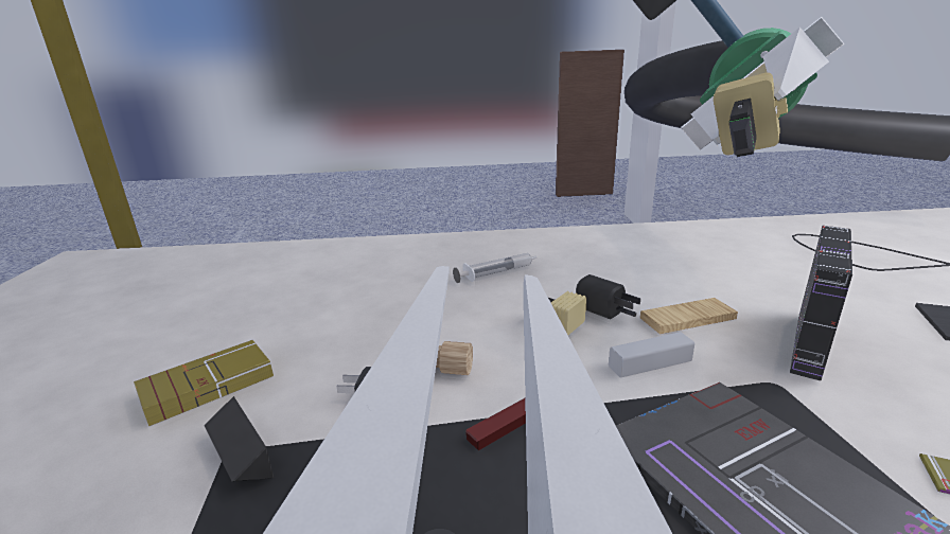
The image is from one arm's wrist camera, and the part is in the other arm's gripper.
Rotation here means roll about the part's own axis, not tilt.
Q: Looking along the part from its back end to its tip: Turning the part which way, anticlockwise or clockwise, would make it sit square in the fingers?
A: clockwise
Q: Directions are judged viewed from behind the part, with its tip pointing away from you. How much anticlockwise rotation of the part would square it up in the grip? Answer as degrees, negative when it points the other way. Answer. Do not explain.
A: -27
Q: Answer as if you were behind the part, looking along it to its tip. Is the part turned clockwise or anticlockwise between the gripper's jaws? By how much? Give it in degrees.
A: anticlockwise, 27°
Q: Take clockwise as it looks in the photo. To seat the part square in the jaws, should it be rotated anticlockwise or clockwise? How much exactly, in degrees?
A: anticlockwise, 27°
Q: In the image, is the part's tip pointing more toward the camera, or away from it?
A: toward
